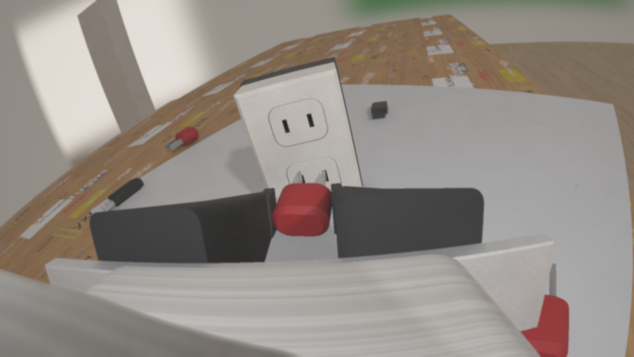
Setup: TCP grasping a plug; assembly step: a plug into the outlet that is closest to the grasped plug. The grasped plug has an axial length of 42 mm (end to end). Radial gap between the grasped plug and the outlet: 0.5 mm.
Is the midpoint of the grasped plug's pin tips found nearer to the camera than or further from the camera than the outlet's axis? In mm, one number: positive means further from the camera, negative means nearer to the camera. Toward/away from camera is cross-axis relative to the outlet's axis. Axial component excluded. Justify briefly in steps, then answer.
Tip at (312, 175), outlet at (314, 178)
Gap along the axis ≈ 3.0 mm
Pushed straight in, it lands at (312, 172)
Its miss has a component of 5.5 px nearer to the camera
Scale that way ≈ 1.62 px/mm
Offset = 5.5 / 1.62 = 3.4 mm
Answer: -3.4
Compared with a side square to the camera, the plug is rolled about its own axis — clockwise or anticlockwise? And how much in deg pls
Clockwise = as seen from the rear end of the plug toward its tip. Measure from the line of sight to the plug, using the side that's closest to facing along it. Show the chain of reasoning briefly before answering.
Across its tip, its midline runs from (299, 175) to (325, 175)
Square to the camera, that would run from (299, 172) to (325, 179)
So it's rolled about 18° anticlockwise
Answer: 18° anticlockwise
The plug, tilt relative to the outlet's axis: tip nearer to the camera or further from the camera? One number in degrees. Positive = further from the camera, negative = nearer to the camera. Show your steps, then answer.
If it were straight, the plug would be seen about 29° from end-on
It's seen about 31° from end-on
Its rear end leans 31 - 29 = 2° further from the camera, so its tip points nearer to the camera
Answer: -2
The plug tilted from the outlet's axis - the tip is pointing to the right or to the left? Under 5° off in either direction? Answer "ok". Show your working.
Tip at (312, 175)
30 mm back along its center line: (303, 209)
If it were straight, that would be at (311, 208)
The difference has a component of 7.9 px to the left
At about 2.22 px/mm, that's 7.9 / 2.22 = 3.6 mm
Its rear end leans asin(3.6 / 30) = 7° that way, so its tip points to the right
Answer: Right
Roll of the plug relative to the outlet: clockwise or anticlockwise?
Clockwise
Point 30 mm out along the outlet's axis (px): (313, 210)
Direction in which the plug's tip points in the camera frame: [0.12, -0.51, 0.85]
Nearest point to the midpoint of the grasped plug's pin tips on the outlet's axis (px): (313, 181)
